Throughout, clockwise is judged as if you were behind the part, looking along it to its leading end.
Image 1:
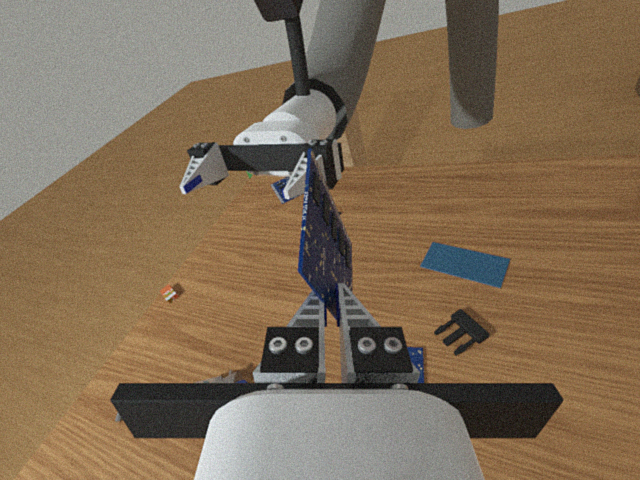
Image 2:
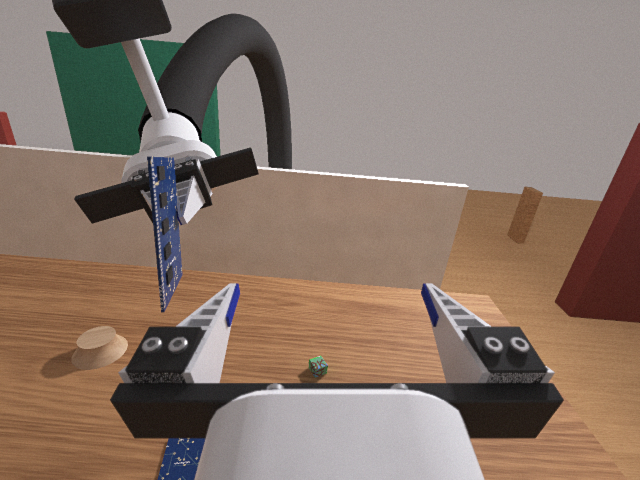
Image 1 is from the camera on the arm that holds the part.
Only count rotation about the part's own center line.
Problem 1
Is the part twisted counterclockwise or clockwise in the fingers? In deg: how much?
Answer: 17.3° counterclockwise
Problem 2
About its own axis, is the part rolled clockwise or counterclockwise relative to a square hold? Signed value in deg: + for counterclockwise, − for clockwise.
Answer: +17.3
